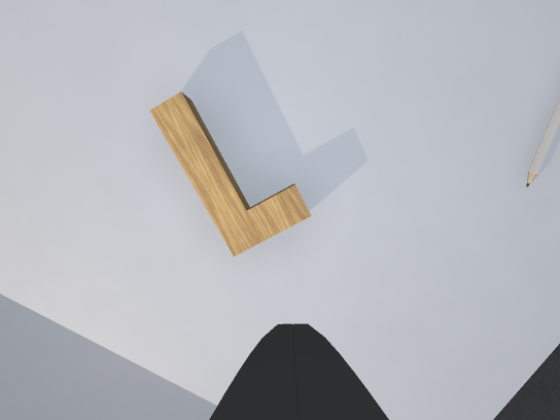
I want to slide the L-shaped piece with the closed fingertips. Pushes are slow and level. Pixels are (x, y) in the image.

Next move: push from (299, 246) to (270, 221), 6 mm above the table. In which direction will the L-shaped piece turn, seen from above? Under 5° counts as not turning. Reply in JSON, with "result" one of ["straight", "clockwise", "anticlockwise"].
{"result": "straight"}
